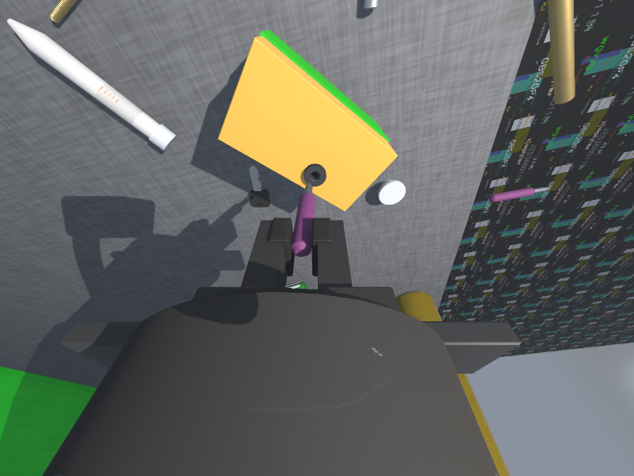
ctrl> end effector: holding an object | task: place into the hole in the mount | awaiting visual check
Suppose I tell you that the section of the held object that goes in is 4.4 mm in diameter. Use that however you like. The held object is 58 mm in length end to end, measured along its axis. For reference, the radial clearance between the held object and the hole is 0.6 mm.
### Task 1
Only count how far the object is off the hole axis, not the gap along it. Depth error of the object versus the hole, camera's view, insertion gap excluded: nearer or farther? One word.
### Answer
farther
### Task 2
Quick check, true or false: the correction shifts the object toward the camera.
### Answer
True
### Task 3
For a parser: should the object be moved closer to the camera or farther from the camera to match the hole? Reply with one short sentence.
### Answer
It should be moved closer to the camera.
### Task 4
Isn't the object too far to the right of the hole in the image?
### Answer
No
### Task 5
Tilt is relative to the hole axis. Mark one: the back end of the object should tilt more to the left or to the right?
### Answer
right
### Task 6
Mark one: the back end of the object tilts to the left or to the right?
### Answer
left
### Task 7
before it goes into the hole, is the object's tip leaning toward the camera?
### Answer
no
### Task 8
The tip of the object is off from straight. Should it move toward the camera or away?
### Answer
toward
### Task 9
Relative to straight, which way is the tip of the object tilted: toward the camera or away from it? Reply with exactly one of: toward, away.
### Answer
away
